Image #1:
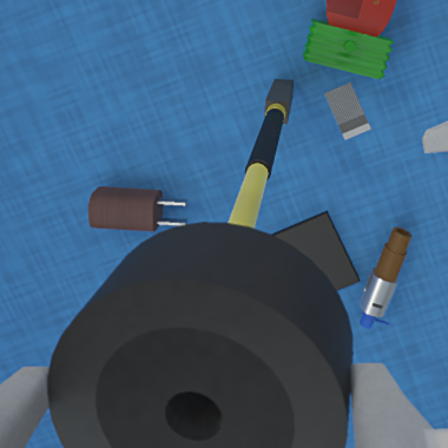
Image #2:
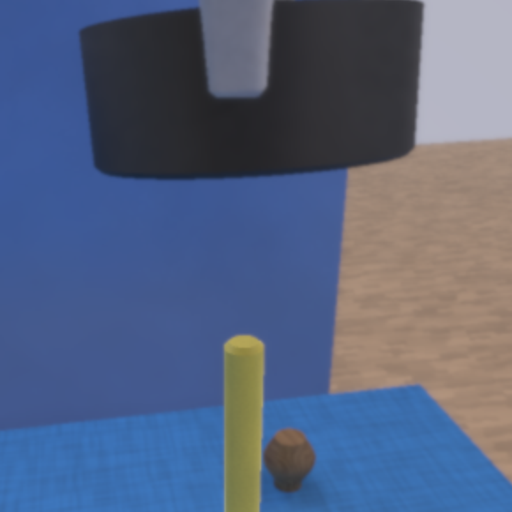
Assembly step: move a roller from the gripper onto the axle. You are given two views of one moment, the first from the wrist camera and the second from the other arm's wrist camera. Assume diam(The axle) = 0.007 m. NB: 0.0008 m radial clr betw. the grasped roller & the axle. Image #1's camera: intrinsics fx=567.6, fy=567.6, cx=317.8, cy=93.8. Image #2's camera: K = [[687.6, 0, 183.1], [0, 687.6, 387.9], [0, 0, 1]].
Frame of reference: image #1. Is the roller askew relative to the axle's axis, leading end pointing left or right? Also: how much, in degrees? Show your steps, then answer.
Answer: Leading end at [225, 336]
10 mm back along its center line: [209, 377]
If it were straight, that would be at [215, 375]
The difference has a component of 5.8 px left
At about 6.3 px/mm, that's 5.8 / 6.3 = 0.9 mm
Its rear end leans asin(0.9 / 10) = 5° that way, so its leading end points right
So: right, 5 deg
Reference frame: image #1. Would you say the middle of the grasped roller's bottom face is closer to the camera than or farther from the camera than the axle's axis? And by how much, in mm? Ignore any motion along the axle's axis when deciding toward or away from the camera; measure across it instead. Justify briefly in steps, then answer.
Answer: Image #1: leading end at [225, 336], axle at [231, 257]
Image #2: leading end at [250, 159], axle at [244, 341]
Let g be the gap along the axis, d the offset away from image #1's camera, and s the offset to the right in image #1
s ≈ 3.2 mm
In image #1 it looks 13.0 mm out along the axis: 0.48 g + 0.88 d - 0.02 s = 13.0
In image #2 it looks 26.2 mm out along the axis: 0.9 g + 0.17 d - 0.41 s = 26.2
Solving: g = 31.0 mm, d = -2.0 mm
So: closer, 2.0 mm
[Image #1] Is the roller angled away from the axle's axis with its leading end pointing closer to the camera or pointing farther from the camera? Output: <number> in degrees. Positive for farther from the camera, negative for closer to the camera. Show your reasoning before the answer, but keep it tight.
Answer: If it were straight, the roller would be seen about 35° from end-on
It's seen about 40° from end-on
Its rear end leans 40 - 35 = 5° farther from the camera, so its leading end points closer to the camera
So: -5
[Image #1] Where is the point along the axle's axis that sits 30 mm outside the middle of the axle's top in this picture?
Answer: [206, 337]
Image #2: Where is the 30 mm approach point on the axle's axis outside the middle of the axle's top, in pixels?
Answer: [246, 161]
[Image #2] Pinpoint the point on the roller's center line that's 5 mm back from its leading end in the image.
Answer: [249, 122]
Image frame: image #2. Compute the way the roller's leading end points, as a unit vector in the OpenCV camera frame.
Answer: [0.07, 0.92, 0.39]
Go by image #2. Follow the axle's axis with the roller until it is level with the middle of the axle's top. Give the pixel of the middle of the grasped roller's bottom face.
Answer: [247, 351]
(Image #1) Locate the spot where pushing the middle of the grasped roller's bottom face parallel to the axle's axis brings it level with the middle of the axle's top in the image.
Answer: [247, 252]
